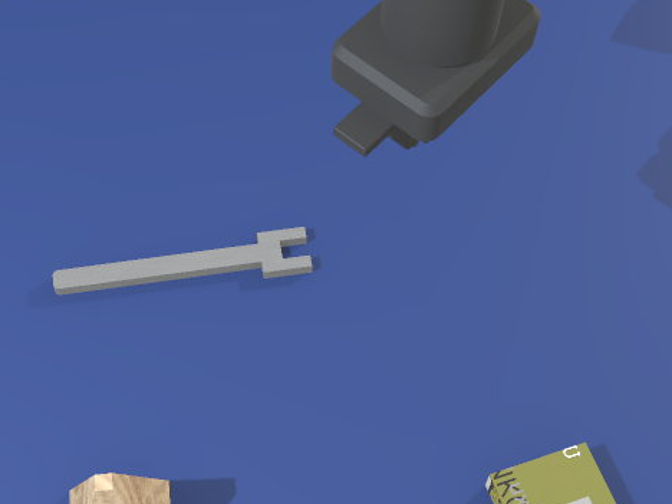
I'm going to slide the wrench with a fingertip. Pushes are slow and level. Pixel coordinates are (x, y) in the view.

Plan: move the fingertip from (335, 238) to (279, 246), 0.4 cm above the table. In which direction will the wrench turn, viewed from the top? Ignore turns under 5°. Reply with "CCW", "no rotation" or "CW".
no rotation
